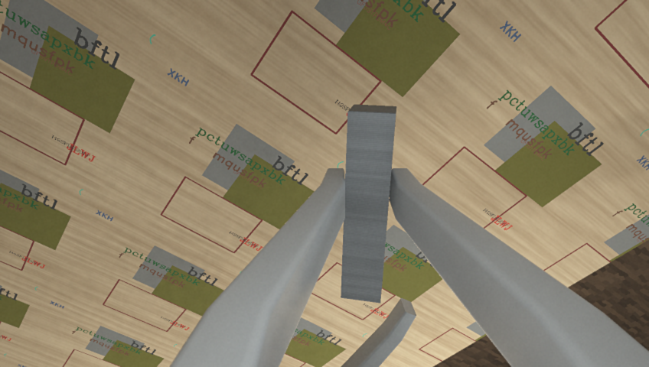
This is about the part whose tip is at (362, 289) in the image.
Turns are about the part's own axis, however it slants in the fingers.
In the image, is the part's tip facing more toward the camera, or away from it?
Away
